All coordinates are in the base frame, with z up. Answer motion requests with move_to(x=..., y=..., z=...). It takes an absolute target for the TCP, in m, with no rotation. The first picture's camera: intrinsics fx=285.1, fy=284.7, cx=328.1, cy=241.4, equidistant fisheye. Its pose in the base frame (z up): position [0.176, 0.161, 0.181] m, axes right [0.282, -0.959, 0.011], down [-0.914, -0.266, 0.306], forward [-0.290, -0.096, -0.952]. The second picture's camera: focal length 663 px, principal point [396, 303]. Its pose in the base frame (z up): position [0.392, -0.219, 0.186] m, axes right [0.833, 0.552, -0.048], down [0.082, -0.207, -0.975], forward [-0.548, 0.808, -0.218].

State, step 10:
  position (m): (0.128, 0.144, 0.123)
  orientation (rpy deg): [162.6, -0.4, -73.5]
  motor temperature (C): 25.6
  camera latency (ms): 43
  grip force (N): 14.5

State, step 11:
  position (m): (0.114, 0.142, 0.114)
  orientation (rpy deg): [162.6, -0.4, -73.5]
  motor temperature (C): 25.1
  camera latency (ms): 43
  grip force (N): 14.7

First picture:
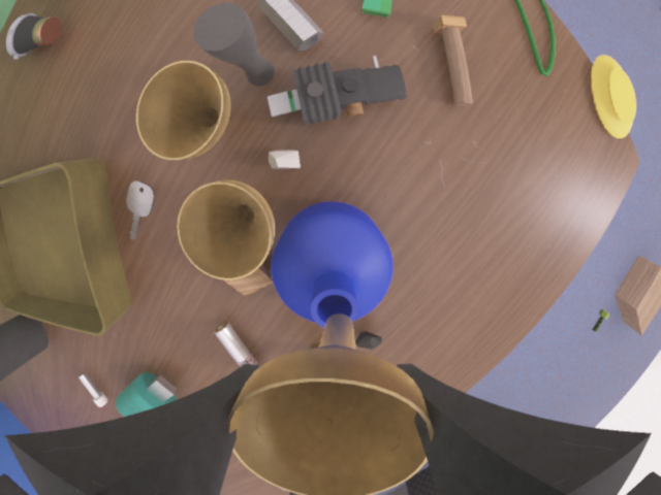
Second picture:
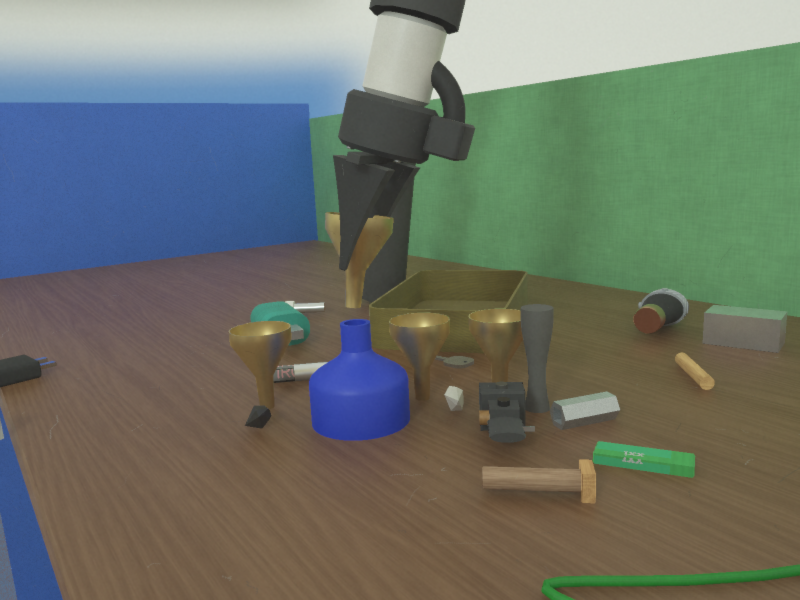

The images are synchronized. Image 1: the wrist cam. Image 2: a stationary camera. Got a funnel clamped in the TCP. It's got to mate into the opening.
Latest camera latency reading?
43 ms
